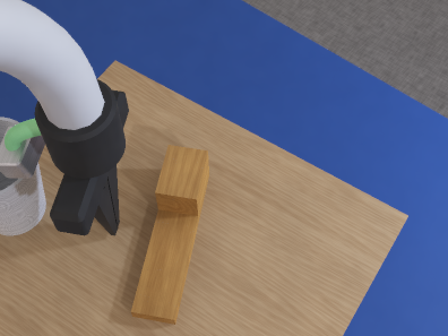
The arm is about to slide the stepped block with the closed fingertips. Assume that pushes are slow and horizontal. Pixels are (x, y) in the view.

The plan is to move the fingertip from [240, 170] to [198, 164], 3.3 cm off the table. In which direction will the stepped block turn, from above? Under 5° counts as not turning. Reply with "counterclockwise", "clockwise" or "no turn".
counterclockwise

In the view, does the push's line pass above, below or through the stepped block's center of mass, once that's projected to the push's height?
Above it

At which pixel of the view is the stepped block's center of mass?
[177, 210]

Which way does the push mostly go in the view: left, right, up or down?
left
